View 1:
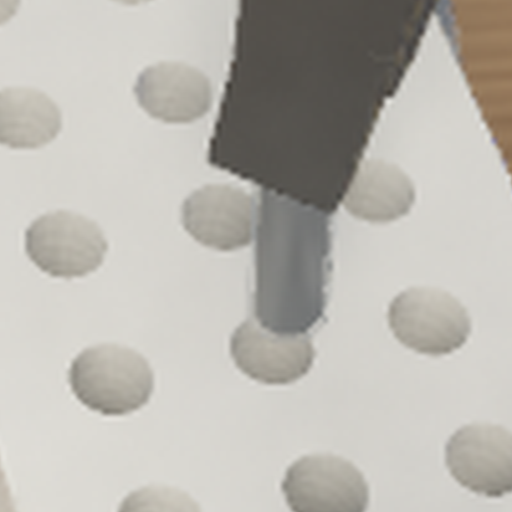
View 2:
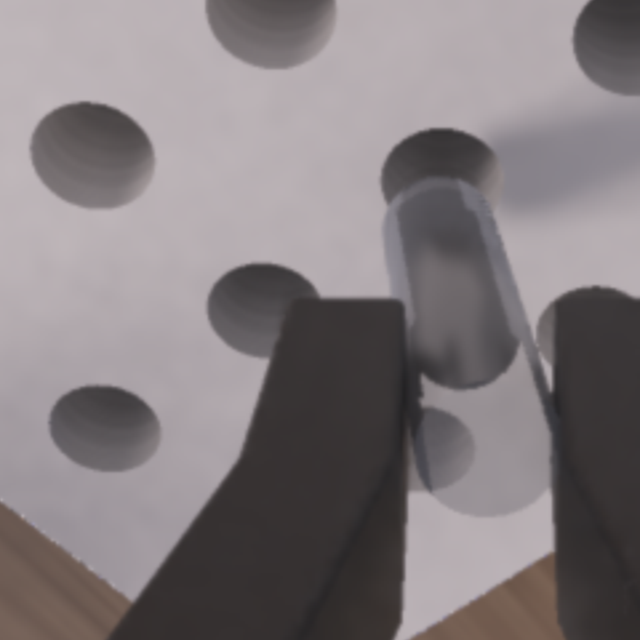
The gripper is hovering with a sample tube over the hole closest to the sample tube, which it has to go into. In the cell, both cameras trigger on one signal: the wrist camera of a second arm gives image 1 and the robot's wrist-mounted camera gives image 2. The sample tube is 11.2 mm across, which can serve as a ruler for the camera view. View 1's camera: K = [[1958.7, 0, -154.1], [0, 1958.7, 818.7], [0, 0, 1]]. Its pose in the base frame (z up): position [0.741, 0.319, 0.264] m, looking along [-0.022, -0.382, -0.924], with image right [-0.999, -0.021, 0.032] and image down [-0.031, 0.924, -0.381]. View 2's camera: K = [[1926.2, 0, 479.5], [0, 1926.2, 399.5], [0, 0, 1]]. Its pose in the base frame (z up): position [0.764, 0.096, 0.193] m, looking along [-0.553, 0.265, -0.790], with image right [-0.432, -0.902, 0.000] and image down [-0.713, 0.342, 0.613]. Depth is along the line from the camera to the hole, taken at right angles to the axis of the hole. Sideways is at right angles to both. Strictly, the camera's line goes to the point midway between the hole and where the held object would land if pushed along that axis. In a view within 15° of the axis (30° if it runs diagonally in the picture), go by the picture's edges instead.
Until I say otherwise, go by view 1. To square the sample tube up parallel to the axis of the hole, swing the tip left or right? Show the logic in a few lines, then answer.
Tip at [287, 318]
10 mm back along its center line: [290, 263]
If it were straight, that would be at [304, 273]
The difference has a component of 16.8 px left
At about 7.25 px/mm, that's 16.8 / 7.25 = 2.3 mm
Its back end leans asin(2.3 / 10) = 13° that way, so its tip points right
Answer: Left

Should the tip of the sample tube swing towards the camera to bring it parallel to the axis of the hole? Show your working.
Tip at [287, 318]
10 mm back along its center line: [290, 263]
If it were straight, that would be at [304, 273]
The difference has a component of 6.6 px away from the camera
At about 5.79 px/mm, that's 6.6 / 5.79 = 1.1 mm
Its back end leans asin(1.1 / 10) = 6° that way, so its tip points towards the camera
Answer: No
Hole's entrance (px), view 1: [272, 349]
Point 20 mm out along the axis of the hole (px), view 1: [305, 261]
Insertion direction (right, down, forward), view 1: [-0.03, 0.38, 0.92]
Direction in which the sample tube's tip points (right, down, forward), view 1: [0.14, 0.55, 0.82]
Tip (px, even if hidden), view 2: [438, 228]
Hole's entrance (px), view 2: [442, 181]
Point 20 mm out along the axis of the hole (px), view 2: [438, 295]
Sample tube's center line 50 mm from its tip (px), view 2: [489, 446]
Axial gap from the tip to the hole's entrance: 7.9 mm
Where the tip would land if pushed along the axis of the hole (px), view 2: [439, 186]
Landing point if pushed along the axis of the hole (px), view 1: [274, 351]
